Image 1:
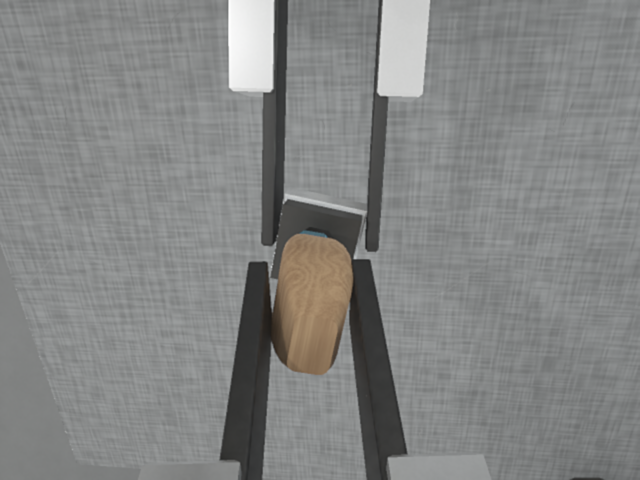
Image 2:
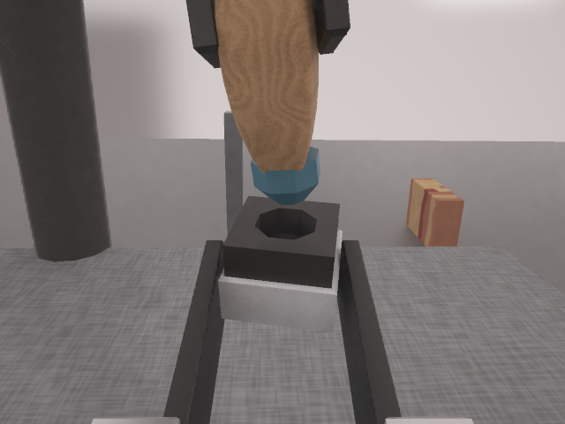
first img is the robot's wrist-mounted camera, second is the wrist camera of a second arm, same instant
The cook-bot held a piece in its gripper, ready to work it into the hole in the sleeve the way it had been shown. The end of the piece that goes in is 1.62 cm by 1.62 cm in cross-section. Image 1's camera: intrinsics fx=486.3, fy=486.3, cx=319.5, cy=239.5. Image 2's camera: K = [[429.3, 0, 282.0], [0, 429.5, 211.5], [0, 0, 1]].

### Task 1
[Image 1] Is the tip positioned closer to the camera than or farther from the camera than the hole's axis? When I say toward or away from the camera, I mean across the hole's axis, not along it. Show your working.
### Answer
Image 1: tip at (309, 250), hole at (314, 250)
Image 2: tip at (289, 198), hole at (286, 222)
Let g be the gap along the axis, d the offset away from image 1's camera, and s the offset to the right in image 1
s ≈ -1.7 mm
In image 1 it looks 0.5 mm out along the axis: 0.32 g + 0.95 d + 0.01 s = 0.5
In image 2 it looks 6.5 mm out along the axis: 0.86 g + 0.49 d + 0.15 s = 6.5
Solving: g = 9.3 mm, d = -2.6 mm
=> Closer

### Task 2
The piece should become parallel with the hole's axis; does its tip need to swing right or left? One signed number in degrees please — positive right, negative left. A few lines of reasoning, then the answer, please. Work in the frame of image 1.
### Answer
Tip at (309, 250)
50 mm back along its center line: (311, 318)
If it were straight, that would be at (284, 313)
The difference has a component of 26.6 px right
At about 4.16 px/mm, that's 26.6 / 4.16 = 6.4 mm
Its rear end leans asin(6.4 / 50) = 7° that way, so its tip points left
=> 7

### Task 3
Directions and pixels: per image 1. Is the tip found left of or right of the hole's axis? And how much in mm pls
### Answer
Left, 1.7 mm

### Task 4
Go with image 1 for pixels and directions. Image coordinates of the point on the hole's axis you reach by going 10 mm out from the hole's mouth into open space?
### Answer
(311, 259)

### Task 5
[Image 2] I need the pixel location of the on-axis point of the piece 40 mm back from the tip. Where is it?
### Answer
(270, 33)

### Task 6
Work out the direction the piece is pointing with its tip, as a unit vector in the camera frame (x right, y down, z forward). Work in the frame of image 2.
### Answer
[0.12, 0.88, 0.47]

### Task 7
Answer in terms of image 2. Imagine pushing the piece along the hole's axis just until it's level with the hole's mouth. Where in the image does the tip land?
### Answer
(289, 228)

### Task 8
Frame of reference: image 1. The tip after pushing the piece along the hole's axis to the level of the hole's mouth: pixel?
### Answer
(312, 242)

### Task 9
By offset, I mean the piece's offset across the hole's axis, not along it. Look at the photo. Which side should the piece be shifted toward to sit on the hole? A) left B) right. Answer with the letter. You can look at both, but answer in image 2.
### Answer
A
